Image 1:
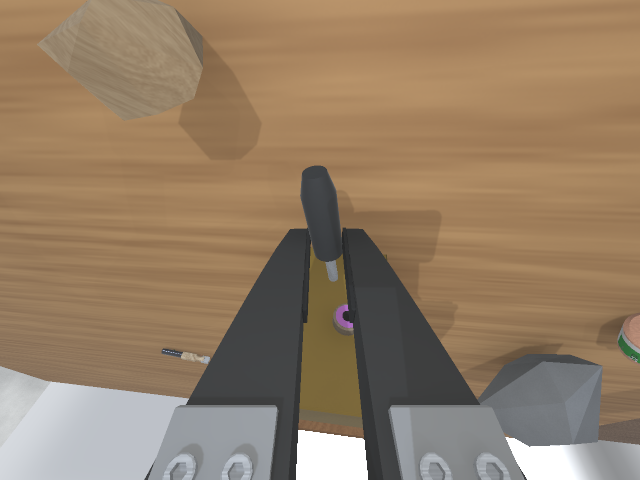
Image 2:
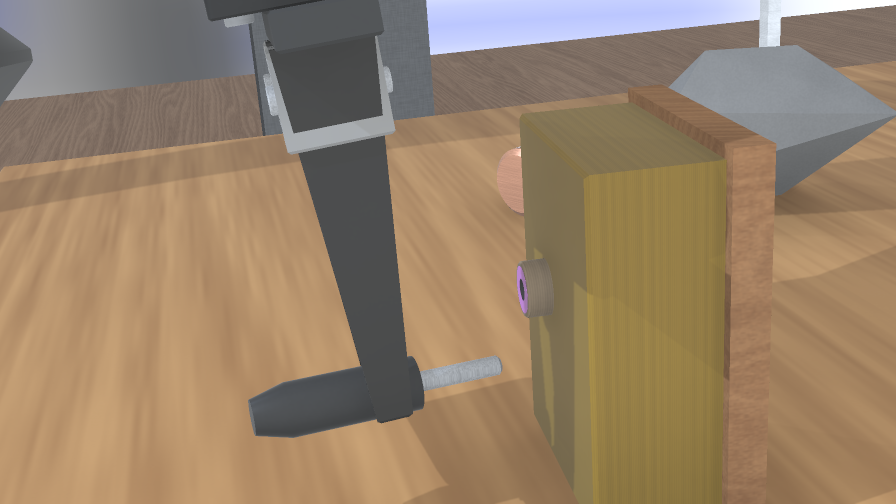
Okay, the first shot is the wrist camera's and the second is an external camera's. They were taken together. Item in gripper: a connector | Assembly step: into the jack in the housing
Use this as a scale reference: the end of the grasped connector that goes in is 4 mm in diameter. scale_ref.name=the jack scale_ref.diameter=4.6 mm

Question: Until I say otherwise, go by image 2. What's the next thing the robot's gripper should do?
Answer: Swing the connector's rear end 4 degrees toward the top of the picture and 9 degrees to the far side, pivoting on its tip. Shift the connector 14.6 mm toward the top of the picture and 1.4 mm to the far side. Then push it straight in.
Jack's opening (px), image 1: (347,316)
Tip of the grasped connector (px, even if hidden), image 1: (333,278)
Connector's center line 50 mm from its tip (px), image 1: (314,174)
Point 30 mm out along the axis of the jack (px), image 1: (358,272)
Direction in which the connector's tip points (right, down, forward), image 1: [0.14, 0.69, 0.71]
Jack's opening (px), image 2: (522,289)
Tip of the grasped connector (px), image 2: (500,364)
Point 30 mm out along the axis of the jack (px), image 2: (378,307)
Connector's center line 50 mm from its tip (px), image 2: (256,416)
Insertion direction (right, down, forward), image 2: [0.98, -0.12, 0.13]
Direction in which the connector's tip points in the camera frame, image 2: [0.94, -0.17, 0.29]
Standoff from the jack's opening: 6.9 mm
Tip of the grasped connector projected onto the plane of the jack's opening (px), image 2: (532,360)
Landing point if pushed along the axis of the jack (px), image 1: (332,287)
